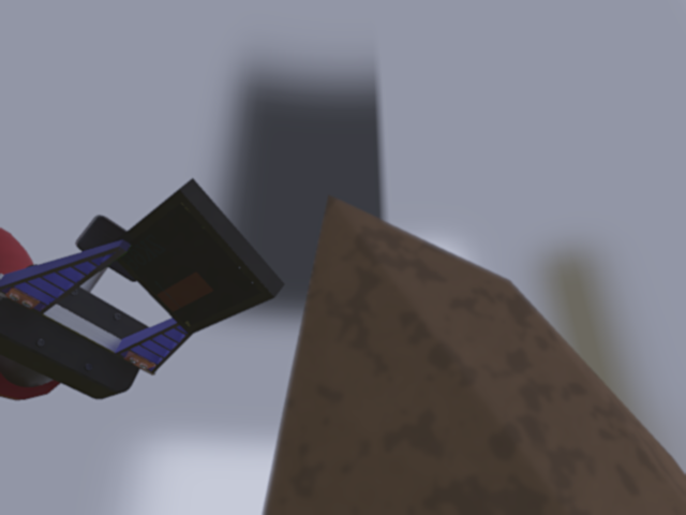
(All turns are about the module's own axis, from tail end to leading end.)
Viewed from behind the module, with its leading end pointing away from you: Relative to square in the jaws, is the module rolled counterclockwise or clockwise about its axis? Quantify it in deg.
counterclockwise, 16°
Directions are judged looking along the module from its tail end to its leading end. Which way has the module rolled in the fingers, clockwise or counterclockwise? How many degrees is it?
counterclockwise, 16°
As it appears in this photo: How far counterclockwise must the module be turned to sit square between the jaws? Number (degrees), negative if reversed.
+16
